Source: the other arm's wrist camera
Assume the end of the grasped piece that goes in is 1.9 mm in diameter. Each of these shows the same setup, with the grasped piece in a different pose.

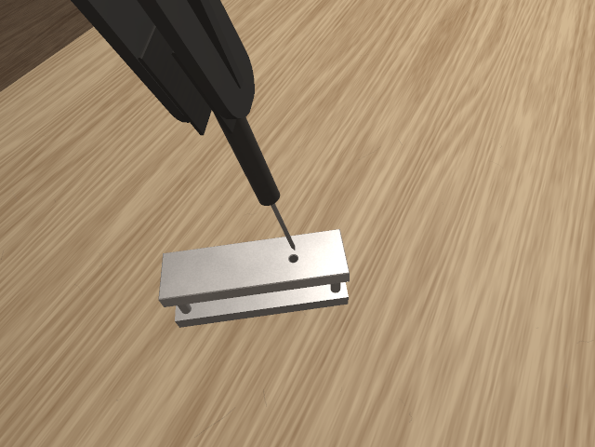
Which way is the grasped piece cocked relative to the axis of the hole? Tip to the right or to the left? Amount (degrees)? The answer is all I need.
right, 11°
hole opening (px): [293, 258]

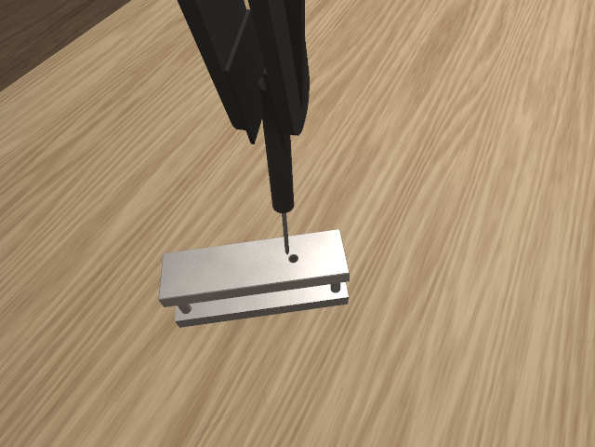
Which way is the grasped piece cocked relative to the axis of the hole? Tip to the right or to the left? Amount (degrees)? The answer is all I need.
left, 3°
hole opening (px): [293, 258]

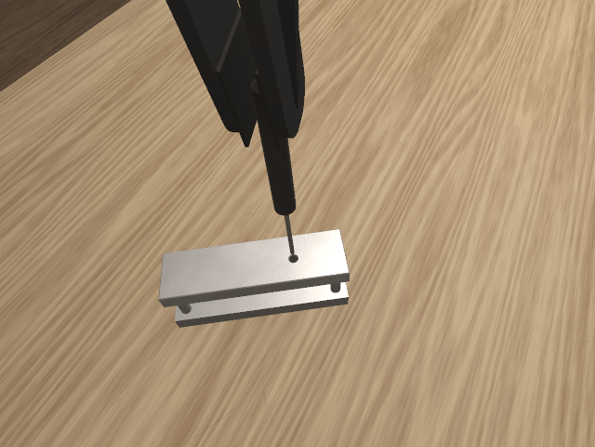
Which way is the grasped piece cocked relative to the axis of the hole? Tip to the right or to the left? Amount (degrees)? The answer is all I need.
0°
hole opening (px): [293, 258]

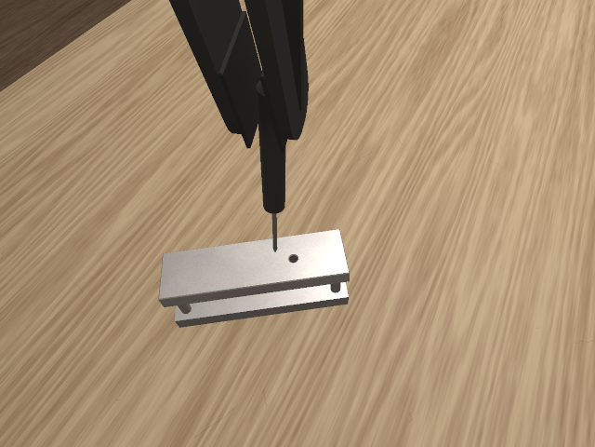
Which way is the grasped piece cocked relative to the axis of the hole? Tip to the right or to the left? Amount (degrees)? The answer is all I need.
left, 6°
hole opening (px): [293, 258]

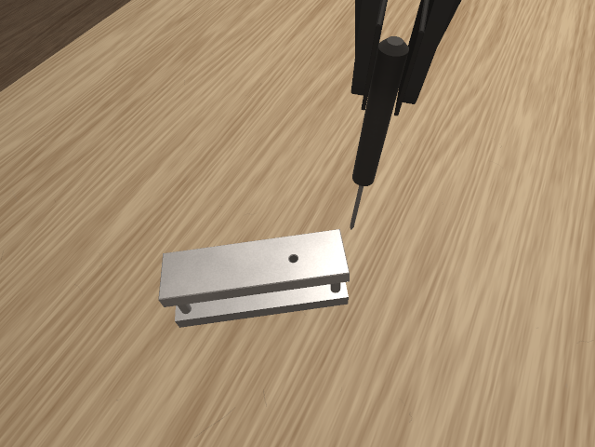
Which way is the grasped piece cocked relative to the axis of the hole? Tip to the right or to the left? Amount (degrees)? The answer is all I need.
left, 6°
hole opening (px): [293, 258]

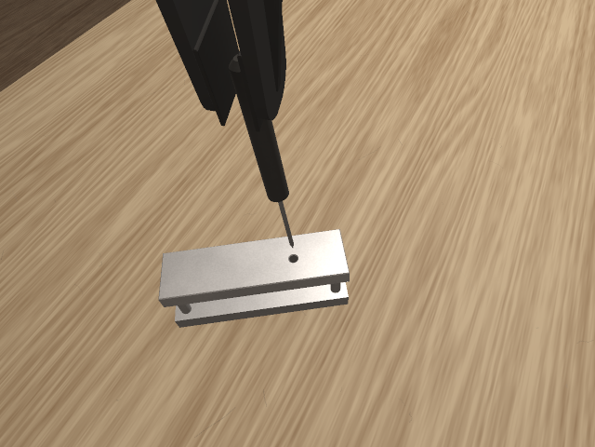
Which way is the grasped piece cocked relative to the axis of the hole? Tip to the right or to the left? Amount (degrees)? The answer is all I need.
right, 4°
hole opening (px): [293, 258]

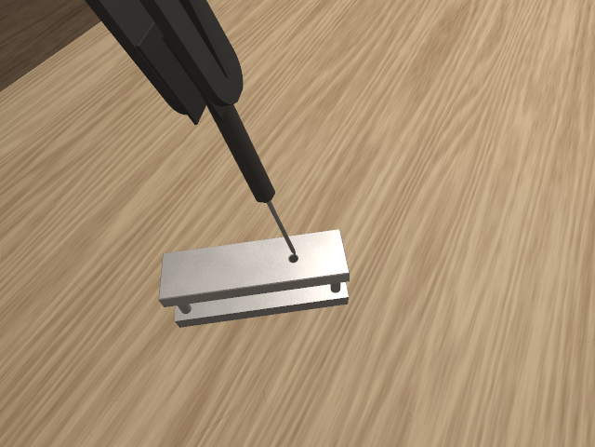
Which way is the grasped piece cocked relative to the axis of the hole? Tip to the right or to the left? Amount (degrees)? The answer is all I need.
right, 14°
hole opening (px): [293, 258]

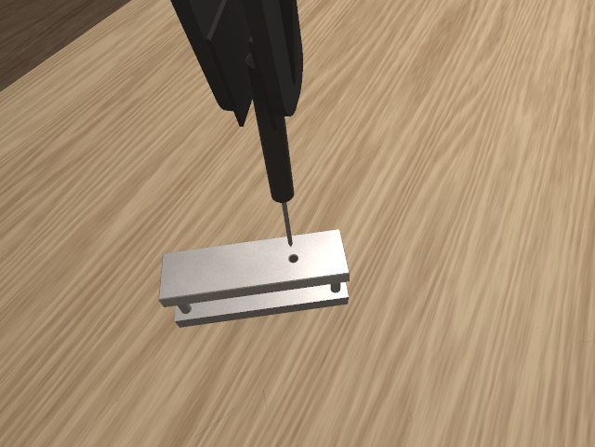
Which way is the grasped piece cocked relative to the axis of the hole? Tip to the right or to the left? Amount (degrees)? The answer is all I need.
0°
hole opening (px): [293, 258]
